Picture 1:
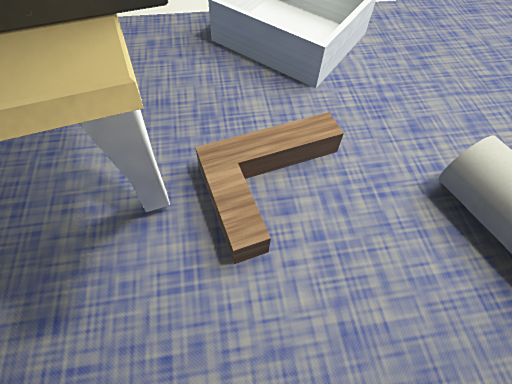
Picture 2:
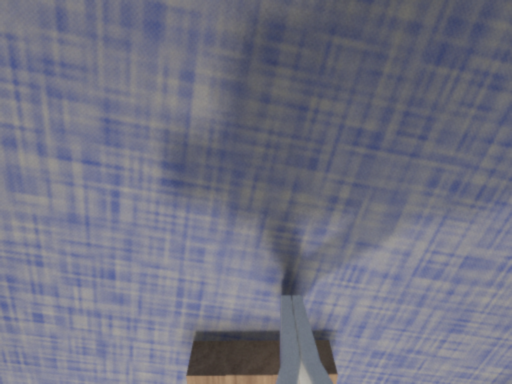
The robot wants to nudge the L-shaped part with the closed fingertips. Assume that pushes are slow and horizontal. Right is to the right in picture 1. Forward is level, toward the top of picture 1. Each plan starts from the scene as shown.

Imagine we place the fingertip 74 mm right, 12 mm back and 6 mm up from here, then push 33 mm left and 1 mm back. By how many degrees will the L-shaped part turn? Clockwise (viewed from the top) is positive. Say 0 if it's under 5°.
21

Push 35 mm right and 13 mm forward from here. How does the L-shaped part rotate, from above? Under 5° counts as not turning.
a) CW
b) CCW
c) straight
c

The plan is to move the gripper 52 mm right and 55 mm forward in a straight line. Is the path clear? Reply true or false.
false

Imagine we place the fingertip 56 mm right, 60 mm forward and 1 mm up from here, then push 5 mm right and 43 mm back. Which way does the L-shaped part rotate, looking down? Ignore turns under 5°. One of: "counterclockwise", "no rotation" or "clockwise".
clockwise

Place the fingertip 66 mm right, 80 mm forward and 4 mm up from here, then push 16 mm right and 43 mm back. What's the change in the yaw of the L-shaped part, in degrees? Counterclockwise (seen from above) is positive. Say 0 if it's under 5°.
-19

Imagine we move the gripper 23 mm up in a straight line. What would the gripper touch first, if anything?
Nothing

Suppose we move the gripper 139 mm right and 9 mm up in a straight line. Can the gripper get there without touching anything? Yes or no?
No

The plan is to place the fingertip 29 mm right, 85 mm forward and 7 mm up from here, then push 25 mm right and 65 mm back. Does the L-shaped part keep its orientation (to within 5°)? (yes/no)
yes

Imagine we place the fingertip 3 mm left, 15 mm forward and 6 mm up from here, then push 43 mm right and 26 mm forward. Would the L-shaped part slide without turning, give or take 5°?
No.

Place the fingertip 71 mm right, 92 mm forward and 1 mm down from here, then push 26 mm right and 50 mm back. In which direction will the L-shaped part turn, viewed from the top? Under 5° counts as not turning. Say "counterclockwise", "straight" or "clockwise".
clockwise

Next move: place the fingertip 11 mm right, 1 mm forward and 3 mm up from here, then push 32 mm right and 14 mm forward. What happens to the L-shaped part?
It slides along with almost no turn.

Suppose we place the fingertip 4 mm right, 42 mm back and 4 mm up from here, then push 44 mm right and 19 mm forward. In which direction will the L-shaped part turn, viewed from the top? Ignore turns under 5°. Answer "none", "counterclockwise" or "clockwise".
counterclockwise

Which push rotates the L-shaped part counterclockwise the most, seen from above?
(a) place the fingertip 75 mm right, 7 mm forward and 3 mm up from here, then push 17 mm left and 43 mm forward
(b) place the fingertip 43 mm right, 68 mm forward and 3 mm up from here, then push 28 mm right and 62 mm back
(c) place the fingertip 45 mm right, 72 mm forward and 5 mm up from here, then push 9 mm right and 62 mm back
(a)
